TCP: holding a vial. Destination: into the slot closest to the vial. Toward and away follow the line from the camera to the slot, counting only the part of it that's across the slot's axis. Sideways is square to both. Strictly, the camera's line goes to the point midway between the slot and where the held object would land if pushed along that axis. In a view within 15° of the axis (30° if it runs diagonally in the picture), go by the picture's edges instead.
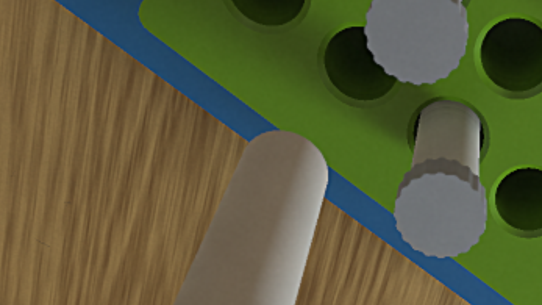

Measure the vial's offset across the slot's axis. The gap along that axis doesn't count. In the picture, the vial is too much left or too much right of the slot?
Too much left

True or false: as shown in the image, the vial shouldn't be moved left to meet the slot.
True

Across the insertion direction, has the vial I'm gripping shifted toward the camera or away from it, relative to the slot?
It has shifted away from the camera.

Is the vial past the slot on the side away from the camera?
Yes

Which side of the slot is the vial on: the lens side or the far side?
the far side

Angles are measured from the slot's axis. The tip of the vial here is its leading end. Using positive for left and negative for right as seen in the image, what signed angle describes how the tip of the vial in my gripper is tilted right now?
1.8°
